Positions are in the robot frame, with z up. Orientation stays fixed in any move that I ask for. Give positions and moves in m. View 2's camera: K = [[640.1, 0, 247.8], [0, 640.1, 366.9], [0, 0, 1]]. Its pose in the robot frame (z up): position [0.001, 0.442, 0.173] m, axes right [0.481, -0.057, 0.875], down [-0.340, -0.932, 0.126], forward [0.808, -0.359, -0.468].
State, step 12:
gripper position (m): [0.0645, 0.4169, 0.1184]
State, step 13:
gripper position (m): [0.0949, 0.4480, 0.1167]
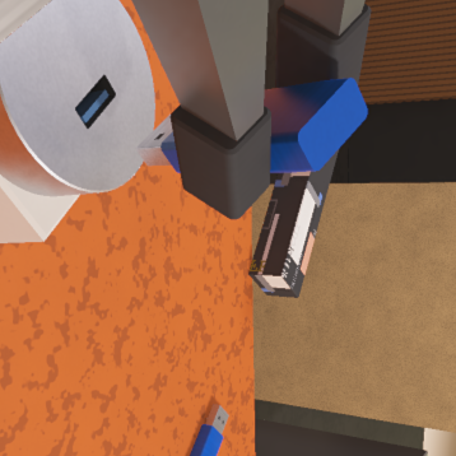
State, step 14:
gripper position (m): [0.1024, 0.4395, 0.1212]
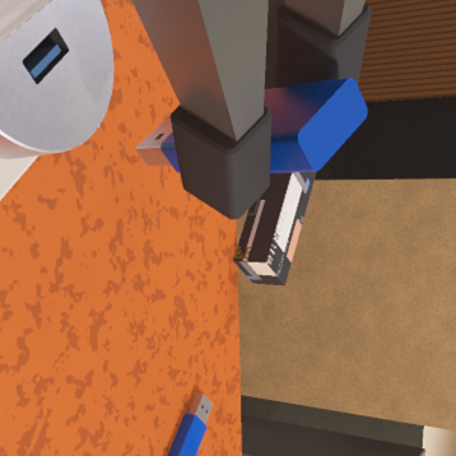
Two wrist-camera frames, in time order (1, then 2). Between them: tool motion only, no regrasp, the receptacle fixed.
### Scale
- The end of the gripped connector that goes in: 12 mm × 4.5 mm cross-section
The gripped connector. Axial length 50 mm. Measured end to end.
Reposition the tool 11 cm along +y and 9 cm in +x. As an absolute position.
[0.1924, 0.5495, 0.1212]

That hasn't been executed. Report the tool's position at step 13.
[0.0949, 0.4480, 0.1167]
